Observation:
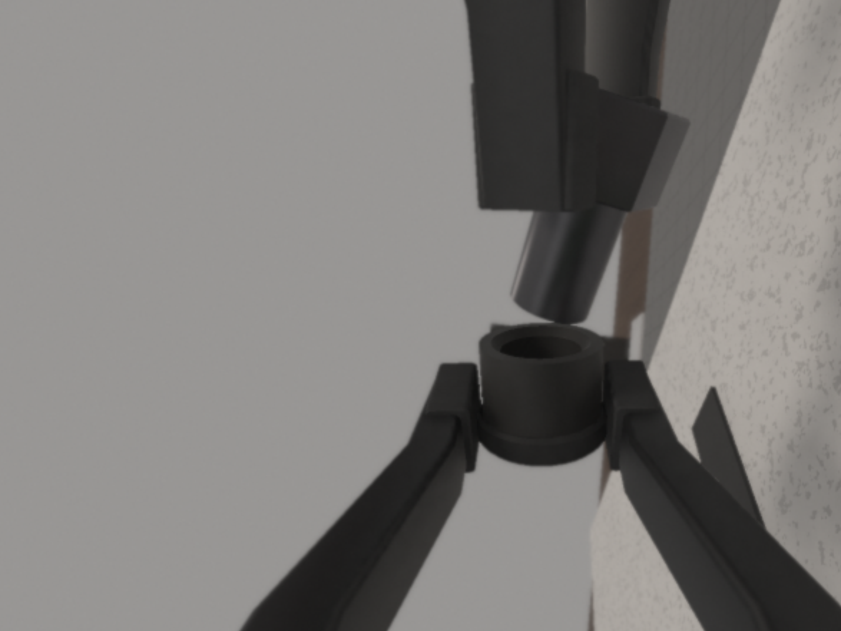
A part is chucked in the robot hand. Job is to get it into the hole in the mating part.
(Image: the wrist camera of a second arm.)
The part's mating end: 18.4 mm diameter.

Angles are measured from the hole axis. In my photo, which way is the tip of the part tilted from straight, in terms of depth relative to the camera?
Away from the camera

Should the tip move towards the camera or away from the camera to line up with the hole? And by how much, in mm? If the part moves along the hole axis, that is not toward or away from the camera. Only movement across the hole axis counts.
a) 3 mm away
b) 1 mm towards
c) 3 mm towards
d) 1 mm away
c

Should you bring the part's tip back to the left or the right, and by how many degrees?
The right, 17°

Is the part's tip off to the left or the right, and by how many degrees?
The left, 17°

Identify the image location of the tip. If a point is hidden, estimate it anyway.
(549, 303)

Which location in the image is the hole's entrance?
(540, 340)

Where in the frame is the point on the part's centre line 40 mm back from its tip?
(613, 111)

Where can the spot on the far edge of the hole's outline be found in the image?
(540, 328)

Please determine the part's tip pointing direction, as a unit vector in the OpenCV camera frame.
[-0.28, 0.81, 0.52]

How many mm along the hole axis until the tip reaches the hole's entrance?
8 mm

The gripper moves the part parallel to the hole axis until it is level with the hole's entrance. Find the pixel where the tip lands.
(549, 336)
